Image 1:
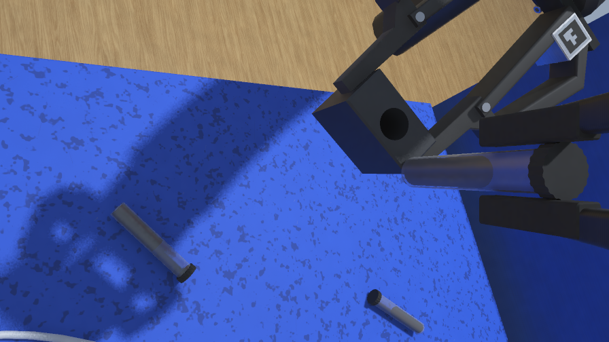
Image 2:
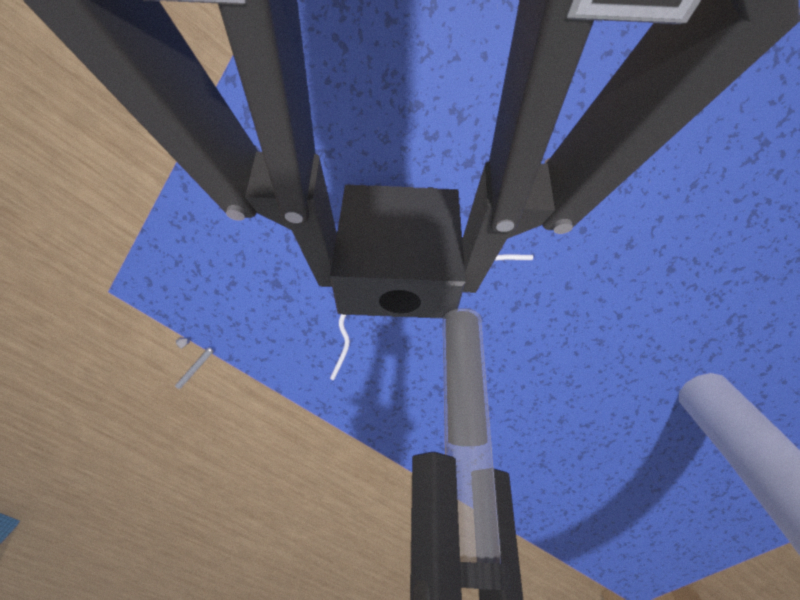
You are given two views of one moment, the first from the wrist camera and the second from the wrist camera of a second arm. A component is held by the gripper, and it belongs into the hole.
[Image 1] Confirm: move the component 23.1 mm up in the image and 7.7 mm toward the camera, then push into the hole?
Yes. It's already straight, so go ahead.
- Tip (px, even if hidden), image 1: (413, 172)
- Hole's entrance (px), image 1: (394, 124)
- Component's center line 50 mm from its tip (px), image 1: (489, 171)
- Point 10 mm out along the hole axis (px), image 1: (406, 121)
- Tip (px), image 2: (461, 317)
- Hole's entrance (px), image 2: (399, 302)
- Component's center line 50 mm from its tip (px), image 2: (468, 459)
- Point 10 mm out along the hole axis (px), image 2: (398, 326)
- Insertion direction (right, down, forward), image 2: [0.03, -0.83, 0.55]
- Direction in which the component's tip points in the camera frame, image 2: [0.04, -0.83, 0.55]
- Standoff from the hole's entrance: 0.2 mm
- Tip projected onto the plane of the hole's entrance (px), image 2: (461, 316)
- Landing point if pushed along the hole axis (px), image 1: (413, 172)
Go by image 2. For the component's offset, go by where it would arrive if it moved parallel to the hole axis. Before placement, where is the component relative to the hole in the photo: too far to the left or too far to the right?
It's too far to the right.
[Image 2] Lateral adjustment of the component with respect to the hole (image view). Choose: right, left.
Left
